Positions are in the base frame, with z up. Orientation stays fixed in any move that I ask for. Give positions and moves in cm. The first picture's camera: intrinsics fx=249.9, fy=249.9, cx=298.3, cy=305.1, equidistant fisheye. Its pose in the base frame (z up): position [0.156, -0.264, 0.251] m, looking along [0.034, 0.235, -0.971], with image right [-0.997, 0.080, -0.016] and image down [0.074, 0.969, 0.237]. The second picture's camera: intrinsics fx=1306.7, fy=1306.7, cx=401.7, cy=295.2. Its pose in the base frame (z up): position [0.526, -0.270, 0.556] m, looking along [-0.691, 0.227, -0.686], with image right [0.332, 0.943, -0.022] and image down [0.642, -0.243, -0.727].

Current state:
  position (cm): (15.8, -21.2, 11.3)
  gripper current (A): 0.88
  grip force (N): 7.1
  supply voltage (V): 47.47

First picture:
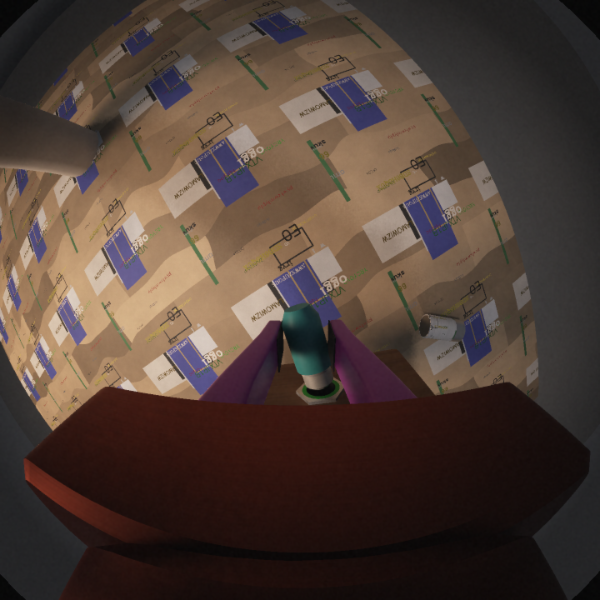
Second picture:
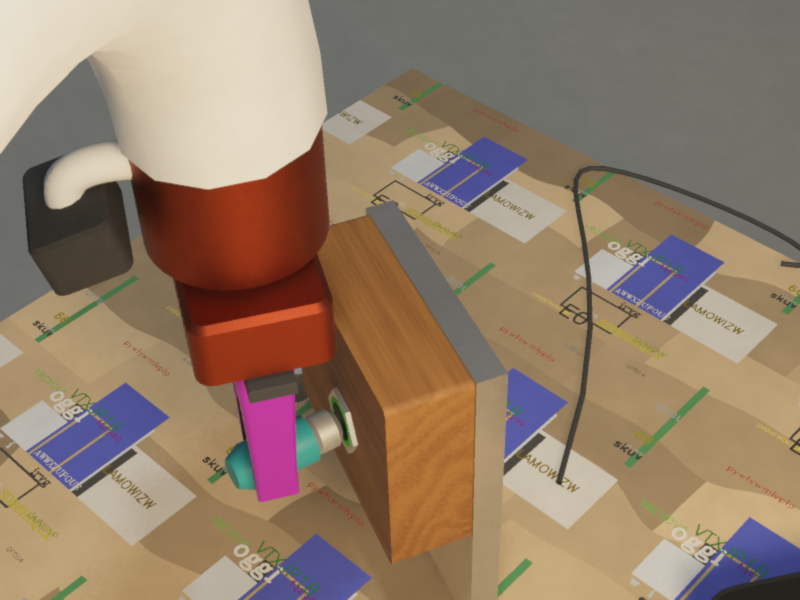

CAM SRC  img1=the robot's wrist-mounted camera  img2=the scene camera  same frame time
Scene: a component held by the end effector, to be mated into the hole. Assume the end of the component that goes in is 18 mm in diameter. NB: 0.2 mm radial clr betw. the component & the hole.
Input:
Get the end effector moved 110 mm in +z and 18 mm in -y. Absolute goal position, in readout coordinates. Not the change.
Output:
(15.8, -23.0, 22.3)
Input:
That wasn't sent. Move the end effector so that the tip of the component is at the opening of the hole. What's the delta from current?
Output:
(0.0, 0.2, 0.1)
